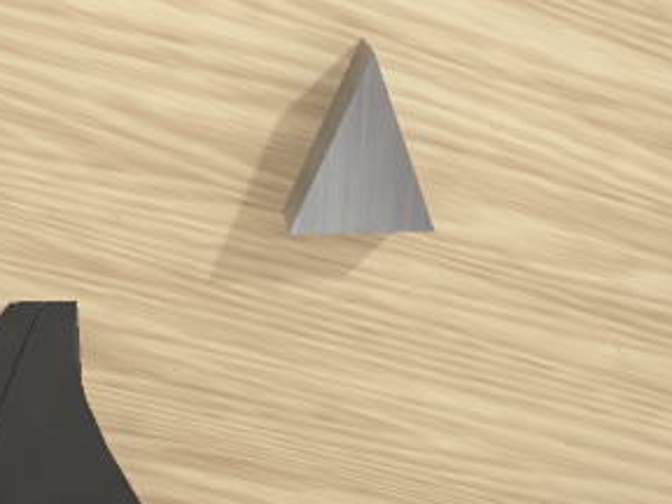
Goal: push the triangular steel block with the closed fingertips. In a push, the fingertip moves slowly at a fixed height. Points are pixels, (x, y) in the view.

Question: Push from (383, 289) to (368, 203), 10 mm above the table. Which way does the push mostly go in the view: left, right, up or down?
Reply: up

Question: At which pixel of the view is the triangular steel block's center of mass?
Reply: (359, 164)

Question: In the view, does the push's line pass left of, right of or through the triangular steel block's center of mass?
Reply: Through it

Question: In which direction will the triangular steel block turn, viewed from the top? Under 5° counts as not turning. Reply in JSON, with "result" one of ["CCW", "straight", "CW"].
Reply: {"result": "straight"}
